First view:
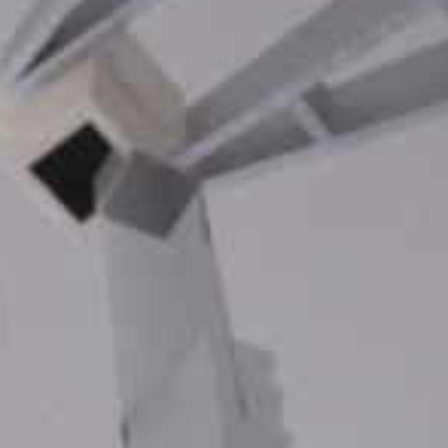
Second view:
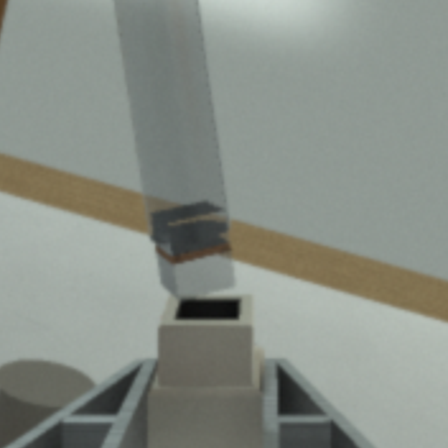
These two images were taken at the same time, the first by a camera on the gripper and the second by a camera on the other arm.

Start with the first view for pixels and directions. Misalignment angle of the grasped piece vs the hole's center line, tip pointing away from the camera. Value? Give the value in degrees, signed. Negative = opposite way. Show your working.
Tip at [144, 164]
30 mm back along its center line: [170, 337]
If it were straight, that would be at [144, 313]
The difference has a component of 24.6 px away from the camera
At about 8.44 px/mm, that's 24.6 / 8.44 = 2.9 mm
Its tail end leans asin(2.9 / 30) = 6° that way, so its tip points toward the camera
Answer: -6
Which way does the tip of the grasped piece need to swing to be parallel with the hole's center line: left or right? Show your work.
Tip at [144, 164]
30 mm back along its center line: [170, 337]
If it were straight, that would be at [144, 313]
The difference has a component of 26.8 px right
At about 10.05 px/mm, that's 26.8 / 10.05 = 2.7 mm
Its tail end leans asin(2.7 / 30) = 5° that way, so its tip points left
Answer: right
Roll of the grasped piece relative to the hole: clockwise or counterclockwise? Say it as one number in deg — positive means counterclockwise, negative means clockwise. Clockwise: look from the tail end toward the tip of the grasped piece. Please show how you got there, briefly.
Across its tip, its midline runs from [112, 151] to [176, 177]
Matched to the hole, that would run from [121, 141] to [167, 187]
So it's rolled about 23° counterclockwise
Answer: 23
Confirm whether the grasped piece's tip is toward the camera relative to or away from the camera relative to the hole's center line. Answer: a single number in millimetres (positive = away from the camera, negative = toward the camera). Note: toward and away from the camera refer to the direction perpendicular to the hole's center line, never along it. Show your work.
The first view: tip at [144, 164], hole at [85, 173]
The second view: tip at [198, 287], hole at [208, 308]
Let g be the gap along the axis, d the offset away from the first view's camera, and s the offset to the right in the first view
s ≈ 6.8 mm
In the first view it looks -1.5 mm out along the axis: 0.48 g + 0.88 d - 0.03 s = -1.5
In the second view it looks 3.1 mm out along the axis: 0.94 g + 0.24 d - 0.23 s = 3.1
Solving: g = 6.2 mm, d = -4.9 mm
Answer: -4.9
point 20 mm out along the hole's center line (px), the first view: [80, 264]
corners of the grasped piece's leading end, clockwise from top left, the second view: [163, 287], [215, 273], [234, 287], [179, 301]
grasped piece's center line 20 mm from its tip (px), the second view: [178, 150]
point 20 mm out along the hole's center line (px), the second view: [207, 180]
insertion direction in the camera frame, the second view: [0.00, 1.00, 0.10]
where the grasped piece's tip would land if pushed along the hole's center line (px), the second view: [198, 328]
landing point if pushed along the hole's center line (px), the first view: [144, 138]
